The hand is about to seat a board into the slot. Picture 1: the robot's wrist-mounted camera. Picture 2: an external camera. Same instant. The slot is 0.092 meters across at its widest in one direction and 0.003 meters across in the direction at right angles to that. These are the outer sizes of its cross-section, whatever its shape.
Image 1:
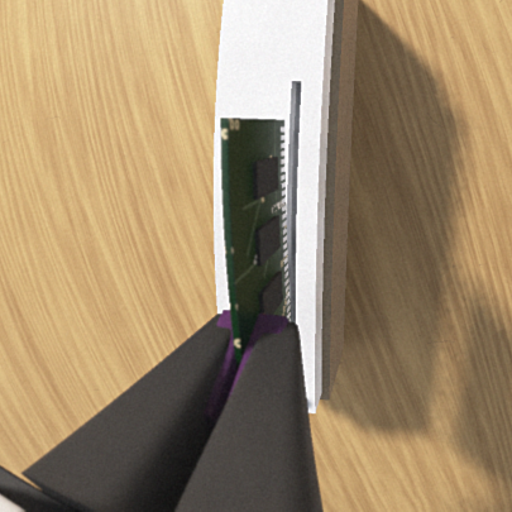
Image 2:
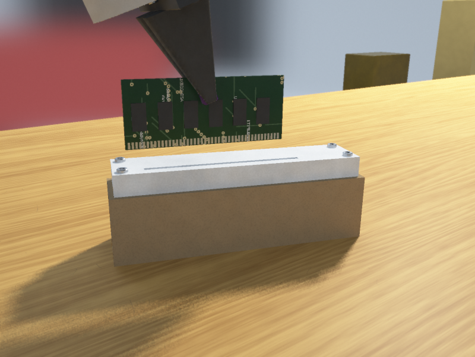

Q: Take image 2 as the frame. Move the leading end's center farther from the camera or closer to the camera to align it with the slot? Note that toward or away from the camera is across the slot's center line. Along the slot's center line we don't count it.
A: Farther
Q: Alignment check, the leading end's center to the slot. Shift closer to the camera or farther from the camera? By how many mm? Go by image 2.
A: Farther, 4 mm
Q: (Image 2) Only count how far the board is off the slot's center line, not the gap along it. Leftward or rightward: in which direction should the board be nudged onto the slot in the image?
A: Rightward
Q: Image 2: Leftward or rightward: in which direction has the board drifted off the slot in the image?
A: Leftward
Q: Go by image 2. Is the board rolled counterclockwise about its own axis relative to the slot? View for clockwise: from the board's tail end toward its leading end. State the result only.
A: Yes
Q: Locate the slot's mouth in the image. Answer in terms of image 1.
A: (291, 239)
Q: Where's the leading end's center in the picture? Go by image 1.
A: (286, 288)
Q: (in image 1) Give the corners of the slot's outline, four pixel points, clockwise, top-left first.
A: (291, 83), (301, 84), (296, 369), (287, 368)
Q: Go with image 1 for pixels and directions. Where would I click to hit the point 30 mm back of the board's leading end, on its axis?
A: (250, 339)
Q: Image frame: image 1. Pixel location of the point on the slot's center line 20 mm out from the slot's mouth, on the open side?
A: (271, 260)
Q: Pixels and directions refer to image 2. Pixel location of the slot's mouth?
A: (224, 163)
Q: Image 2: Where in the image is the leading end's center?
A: (207, 144)
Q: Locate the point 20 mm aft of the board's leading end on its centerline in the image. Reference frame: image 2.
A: (206, 108)
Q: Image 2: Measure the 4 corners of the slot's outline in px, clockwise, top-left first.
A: (145, 168), (295, 157), (297, 158), (145, 169)
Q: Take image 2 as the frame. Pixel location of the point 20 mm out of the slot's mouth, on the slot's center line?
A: (224, 129)
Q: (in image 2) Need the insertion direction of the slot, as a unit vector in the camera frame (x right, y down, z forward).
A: [-0.01, 0.95, 0.31]
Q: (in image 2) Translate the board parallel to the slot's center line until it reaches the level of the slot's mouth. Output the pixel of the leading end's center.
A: (207, 165)
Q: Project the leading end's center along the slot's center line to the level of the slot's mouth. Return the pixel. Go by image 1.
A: (297, 272)
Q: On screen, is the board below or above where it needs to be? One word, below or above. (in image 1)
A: below
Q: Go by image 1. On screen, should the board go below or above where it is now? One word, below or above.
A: above
